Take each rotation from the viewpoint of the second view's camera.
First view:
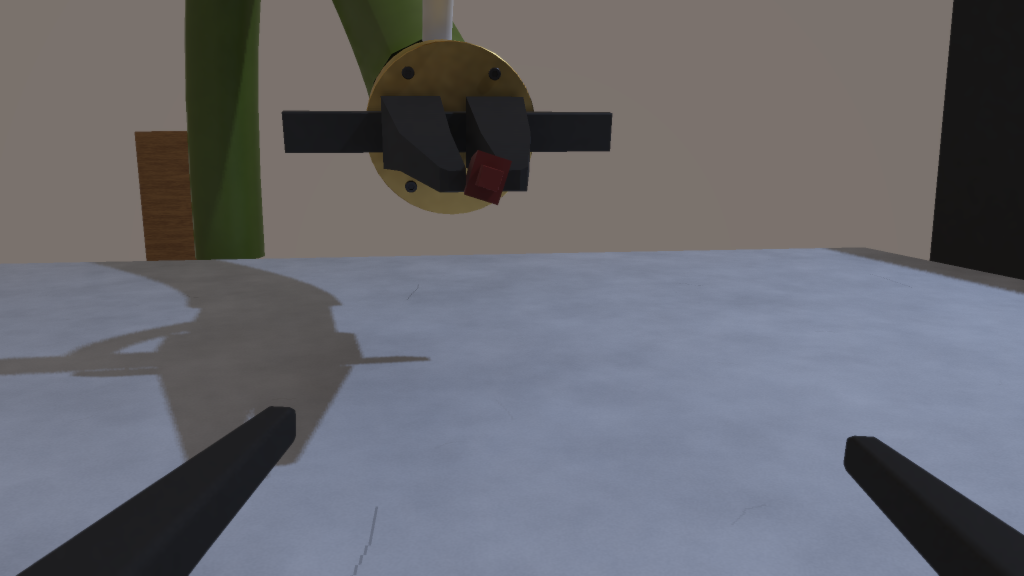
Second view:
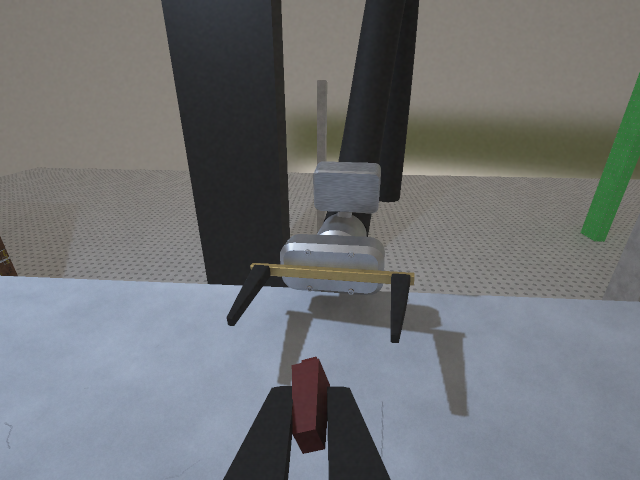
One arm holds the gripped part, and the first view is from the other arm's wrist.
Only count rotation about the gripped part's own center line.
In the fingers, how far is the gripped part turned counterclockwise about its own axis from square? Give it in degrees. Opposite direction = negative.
+18
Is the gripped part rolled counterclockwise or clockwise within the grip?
counterclockwise
